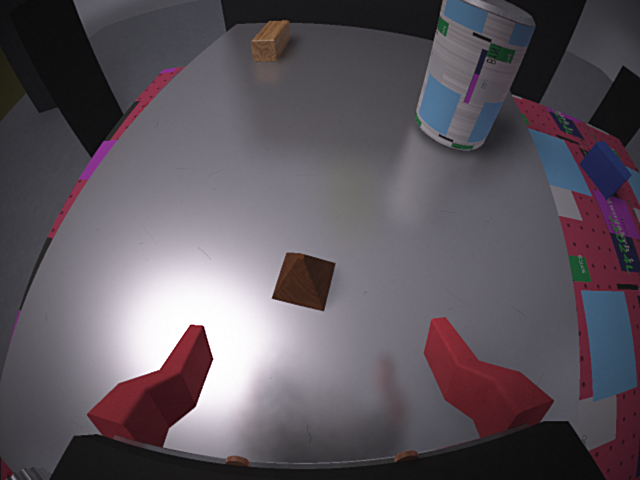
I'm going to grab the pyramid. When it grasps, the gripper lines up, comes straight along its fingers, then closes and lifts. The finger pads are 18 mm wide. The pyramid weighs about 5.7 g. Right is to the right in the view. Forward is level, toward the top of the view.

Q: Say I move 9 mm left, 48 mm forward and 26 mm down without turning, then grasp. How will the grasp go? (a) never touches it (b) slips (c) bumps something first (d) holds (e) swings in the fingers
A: d

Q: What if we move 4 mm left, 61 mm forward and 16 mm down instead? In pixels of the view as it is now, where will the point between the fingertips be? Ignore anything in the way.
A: (309, 226)

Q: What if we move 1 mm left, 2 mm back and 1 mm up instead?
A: (315, 351)

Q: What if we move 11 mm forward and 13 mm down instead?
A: (318, 324)

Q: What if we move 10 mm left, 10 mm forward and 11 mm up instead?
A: (289, 309)

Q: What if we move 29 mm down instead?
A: (318, 355)

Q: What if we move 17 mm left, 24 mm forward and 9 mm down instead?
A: (278, 291)

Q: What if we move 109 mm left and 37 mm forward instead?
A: (103, 251)
